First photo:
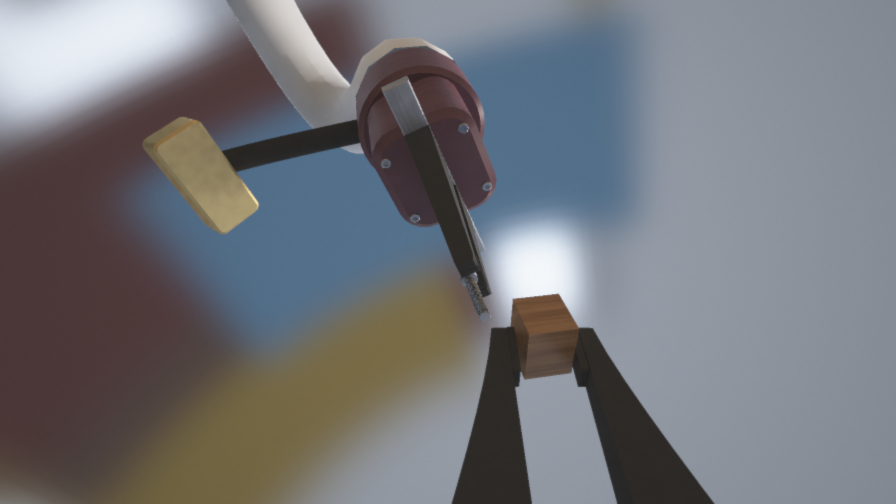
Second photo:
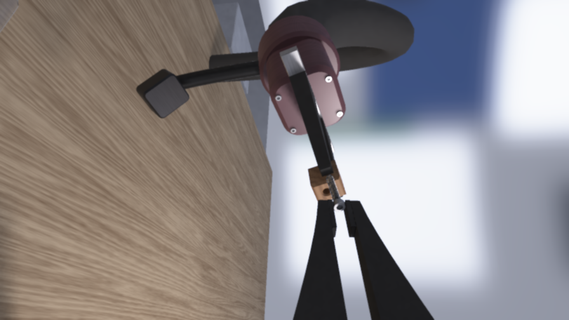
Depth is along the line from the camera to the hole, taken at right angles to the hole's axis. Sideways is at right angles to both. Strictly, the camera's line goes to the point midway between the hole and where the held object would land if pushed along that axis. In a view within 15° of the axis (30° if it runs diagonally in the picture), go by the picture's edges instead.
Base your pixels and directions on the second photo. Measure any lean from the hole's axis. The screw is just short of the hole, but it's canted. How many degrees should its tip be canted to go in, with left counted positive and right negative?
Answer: -3°
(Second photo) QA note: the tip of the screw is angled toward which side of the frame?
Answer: Left
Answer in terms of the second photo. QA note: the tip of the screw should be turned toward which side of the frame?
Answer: Right
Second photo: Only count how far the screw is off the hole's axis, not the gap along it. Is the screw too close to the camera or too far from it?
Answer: Too close
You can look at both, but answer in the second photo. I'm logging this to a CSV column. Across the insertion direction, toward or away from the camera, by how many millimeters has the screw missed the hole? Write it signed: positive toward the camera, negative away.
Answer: 15
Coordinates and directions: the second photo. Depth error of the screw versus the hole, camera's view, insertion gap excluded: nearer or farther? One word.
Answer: nearer
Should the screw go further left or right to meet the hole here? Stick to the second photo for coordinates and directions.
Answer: left
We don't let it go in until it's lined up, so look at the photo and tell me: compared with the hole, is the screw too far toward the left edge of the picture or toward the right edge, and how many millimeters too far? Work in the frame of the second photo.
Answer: Toward the right edge, 3 mm
